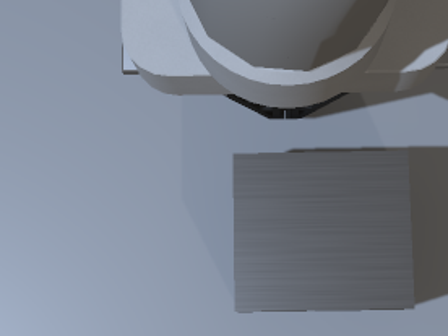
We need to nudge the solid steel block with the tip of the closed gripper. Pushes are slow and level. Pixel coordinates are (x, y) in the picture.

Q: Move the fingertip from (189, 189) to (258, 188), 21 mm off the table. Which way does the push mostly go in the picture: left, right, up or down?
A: right

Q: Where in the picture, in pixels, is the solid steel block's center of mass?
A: (320, 234)

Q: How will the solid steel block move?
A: It slides, and turns clockwise by about 10° (seen from above).
